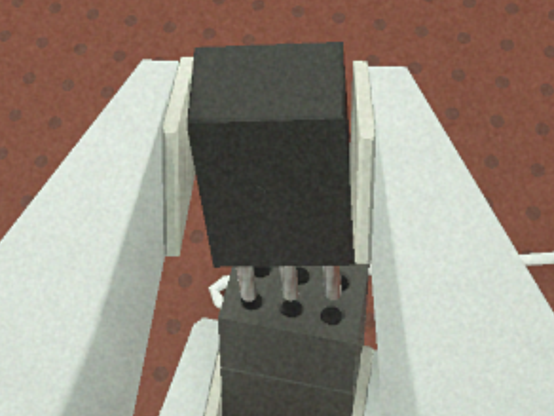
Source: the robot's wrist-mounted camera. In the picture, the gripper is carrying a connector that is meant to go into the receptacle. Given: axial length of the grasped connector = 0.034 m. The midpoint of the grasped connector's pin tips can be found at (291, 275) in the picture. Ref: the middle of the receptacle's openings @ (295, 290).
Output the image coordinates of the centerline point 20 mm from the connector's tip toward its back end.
(277, 167)

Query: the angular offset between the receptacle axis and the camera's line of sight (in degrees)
37

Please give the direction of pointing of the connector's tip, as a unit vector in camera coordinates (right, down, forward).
[0.12, 0.78, 0.61]

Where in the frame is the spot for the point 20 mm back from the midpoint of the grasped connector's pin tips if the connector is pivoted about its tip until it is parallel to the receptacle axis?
(292, 163)

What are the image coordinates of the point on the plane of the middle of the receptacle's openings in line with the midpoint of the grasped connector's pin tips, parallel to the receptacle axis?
(290, 308)

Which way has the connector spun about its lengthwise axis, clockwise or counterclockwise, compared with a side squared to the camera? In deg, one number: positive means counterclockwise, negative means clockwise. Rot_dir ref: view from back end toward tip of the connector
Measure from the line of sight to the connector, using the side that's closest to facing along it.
-7

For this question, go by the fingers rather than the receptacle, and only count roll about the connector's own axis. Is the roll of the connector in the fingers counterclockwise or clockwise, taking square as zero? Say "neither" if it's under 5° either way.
neither

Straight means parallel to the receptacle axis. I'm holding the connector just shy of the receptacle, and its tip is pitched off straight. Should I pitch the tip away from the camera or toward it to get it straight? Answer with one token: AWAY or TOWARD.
TOWARD

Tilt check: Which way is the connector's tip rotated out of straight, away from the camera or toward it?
The tip is rotated 2° away from the camera.

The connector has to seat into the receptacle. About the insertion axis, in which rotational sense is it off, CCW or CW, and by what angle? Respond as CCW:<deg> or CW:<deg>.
CCW:10

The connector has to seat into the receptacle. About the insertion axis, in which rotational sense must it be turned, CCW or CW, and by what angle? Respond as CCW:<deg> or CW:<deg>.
CW:10

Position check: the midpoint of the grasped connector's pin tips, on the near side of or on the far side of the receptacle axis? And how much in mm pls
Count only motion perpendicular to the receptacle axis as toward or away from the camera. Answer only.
2.8 mm to the near side

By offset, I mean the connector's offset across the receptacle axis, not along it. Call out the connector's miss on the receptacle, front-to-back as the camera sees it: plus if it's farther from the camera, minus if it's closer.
-2.8 mm

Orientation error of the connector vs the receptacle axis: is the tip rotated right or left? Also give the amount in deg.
5° right

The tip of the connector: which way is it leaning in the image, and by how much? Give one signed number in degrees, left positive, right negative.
-5°
